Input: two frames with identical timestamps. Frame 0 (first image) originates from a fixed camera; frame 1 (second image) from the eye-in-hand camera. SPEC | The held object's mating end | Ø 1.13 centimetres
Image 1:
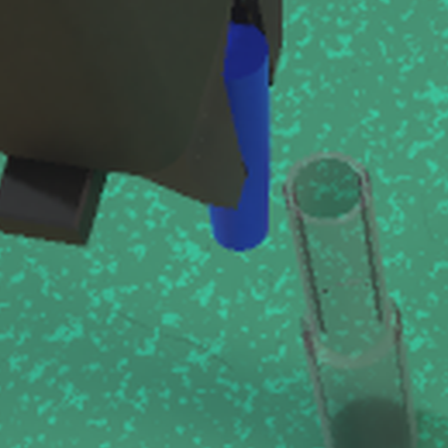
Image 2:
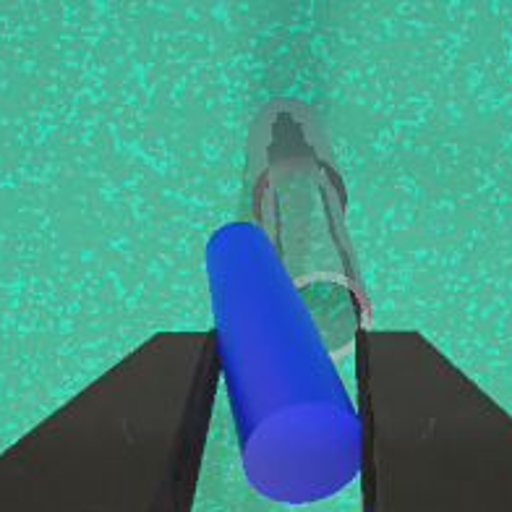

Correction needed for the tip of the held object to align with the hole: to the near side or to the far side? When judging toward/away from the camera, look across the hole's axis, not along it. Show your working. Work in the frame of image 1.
Image 1: tip at (240, 228), hole at (327, 188)
Image 2: tip at (238, 252), hole at (321, 317)
Let g be the gap along the axis, d the offset away from image 1's camera, and s the offset to the right in image 1
s ≈ -15.1 mm
In image 1 it looks -4.1 mm out along the axis: 0.52 g + 0.85 d + 0.03 s = -4.1
In image 2 it looks -10.7 mm out along the axis: 0.46 g - 0.23 d + 0.85 s = -10.7
Solving: g = 1.9 mm, d = -5.5 mm
So: far side
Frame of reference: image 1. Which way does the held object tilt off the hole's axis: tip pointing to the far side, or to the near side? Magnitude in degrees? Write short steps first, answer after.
If it were straight, the held object would be seen about 31° from end-on
It's seen about 37° from end-on
Its tail end leans 37 - 31 = 6° to the far side, so its tip points to the near side
So: near side, 6 deg
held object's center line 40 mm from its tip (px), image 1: (229, 68)
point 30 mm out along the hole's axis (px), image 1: (309, 89)
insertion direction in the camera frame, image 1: [-0.06, 0.45, 0.89]
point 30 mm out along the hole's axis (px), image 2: (344, 438)
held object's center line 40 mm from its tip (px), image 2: (296, 427)
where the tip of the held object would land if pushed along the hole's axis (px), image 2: (238, 246)
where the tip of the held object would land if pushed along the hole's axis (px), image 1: (241, 234)
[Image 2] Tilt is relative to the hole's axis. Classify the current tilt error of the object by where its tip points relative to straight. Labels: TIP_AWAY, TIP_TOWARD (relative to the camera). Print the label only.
TIP_TOWARD
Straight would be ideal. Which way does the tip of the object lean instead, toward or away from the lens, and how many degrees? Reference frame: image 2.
Toward the lens, 3°
